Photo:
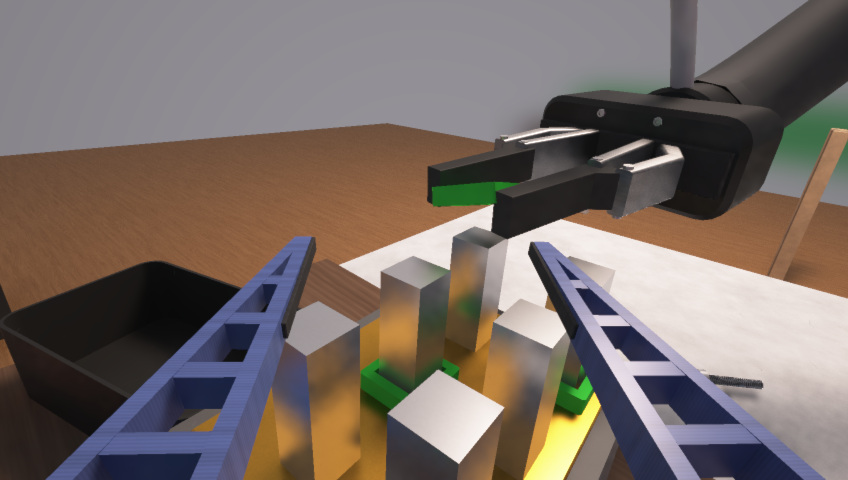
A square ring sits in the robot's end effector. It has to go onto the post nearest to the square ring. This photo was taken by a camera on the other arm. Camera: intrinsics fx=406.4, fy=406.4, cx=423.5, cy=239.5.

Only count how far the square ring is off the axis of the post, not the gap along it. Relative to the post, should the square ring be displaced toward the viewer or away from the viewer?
Away from the viewer
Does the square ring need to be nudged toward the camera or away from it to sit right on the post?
Away from it
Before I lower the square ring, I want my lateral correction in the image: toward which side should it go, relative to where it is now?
The right.
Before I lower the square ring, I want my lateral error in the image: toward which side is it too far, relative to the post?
The left.
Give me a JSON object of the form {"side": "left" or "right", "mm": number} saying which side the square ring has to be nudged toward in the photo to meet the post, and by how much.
{"side": "right", "mm": 2}
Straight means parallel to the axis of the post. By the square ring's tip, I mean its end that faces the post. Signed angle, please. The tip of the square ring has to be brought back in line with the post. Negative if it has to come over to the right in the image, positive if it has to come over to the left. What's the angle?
9°
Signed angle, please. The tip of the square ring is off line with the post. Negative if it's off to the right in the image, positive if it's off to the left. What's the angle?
-9°
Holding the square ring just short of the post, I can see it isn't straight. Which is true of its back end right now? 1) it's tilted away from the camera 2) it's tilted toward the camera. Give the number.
1
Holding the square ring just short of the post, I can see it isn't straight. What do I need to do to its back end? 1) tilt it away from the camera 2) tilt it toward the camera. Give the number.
2
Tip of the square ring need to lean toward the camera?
No
